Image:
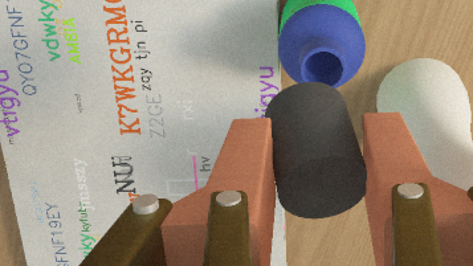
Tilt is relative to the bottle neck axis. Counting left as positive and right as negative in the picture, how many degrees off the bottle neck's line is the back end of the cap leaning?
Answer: -9°
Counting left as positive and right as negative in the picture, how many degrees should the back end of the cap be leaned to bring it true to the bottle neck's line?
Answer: 9°
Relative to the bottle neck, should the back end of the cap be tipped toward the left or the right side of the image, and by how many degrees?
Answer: Toward the left side, 9 degrees
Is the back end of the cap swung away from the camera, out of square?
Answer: Yes
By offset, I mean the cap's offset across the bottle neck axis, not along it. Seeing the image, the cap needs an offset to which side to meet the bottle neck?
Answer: The right
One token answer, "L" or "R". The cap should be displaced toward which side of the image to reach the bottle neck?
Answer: R
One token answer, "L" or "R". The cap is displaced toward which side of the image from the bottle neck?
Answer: L
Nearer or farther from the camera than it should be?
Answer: nearer
